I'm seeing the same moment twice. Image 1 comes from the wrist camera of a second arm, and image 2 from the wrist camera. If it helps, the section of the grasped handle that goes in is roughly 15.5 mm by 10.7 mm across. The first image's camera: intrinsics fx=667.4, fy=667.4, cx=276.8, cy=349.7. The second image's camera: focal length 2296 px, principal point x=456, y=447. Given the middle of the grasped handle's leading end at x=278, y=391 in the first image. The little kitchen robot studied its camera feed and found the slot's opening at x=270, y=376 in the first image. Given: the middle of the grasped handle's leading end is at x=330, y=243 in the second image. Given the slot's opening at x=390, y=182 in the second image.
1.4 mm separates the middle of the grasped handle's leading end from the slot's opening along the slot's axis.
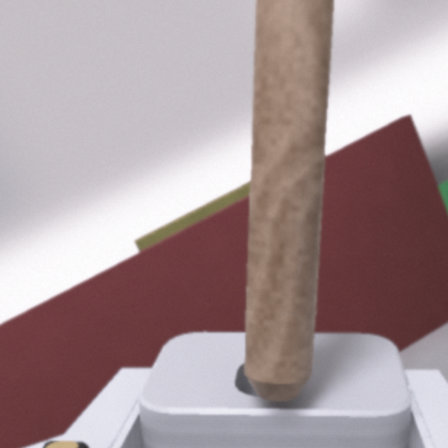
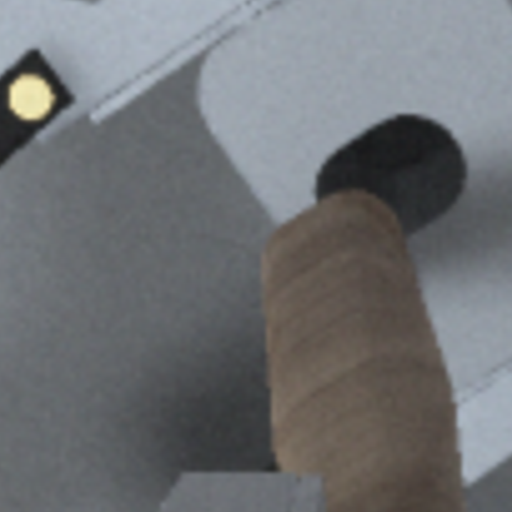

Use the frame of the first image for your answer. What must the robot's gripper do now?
Tilt the grasped handle's rear end 3.1 degrees left and 7.1 degrees to the near side, pivoting on its leading end. Twist it 2.0 degrees counterclockwise, as seen from its rear end. Move the grasped handle 1.3 mm left and 9.0 mm to the far side. Then guide it straight in.

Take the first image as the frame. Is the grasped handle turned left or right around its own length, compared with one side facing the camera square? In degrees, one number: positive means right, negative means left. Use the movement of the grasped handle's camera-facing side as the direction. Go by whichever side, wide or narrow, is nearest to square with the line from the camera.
-3.7
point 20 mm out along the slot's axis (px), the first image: x=268, y=266
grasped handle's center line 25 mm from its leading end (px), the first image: x=285, y=238
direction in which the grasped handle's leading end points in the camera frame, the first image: [-0.04, 0.96, 0.27]
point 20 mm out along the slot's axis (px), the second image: x=377, y=231
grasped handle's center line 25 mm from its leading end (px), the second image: x=341, y=304
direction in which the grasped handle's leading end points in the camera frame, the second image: [-0.10, -0.32, 0.94]
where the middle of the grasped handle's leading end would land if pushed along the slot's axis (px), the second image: x=331, y=239
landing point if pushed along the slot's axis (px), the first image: x=278, y=399

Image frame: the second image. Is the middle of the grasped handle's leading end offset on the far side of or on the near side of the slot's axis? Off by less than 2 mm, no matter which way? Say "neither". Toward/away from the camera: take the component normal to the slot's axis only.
far side
